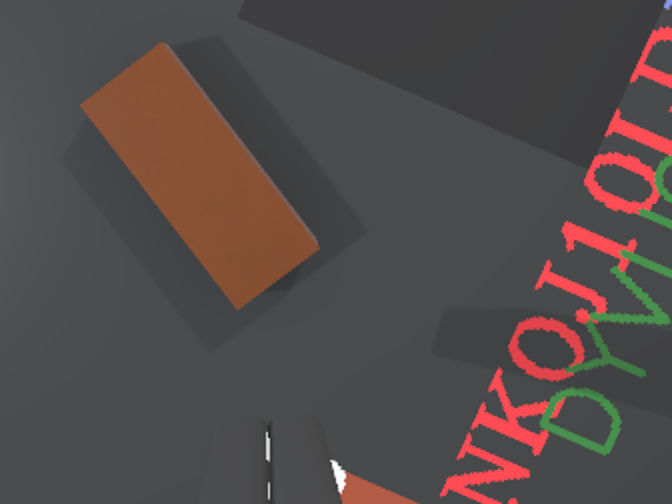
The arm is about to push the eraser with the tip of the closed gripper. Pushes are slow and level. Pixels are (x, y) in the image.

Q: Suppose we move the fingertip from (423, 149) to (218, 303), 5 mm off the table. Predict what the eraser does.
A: It slides, and turns clockwise by about 50° (seen from above).
